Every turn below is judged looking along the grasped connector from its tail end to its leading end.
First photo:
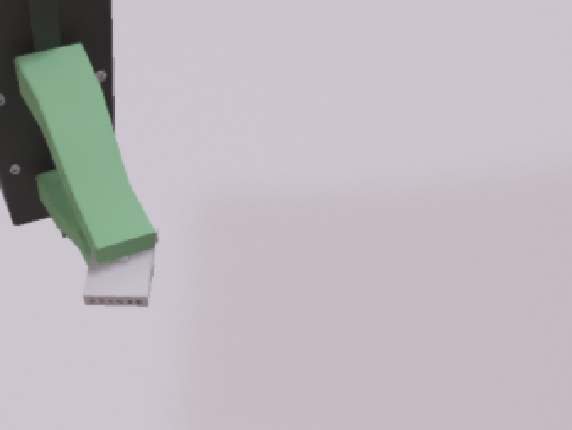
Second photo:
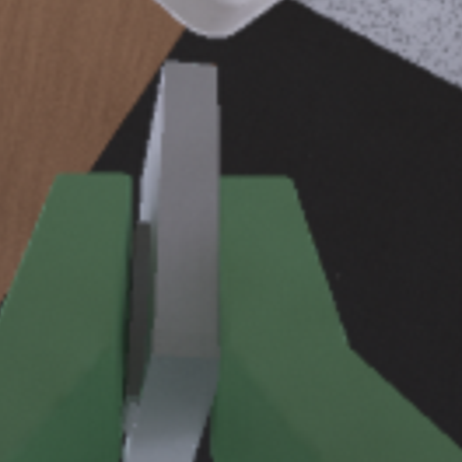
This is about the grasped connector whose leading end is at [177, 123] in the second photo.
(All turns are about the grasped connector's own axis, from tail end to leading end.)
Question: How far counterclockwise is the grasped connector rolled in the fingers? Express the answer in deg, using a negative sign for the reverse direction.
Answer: -6
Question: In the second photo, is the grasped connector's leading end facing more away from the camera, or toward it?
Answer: Away
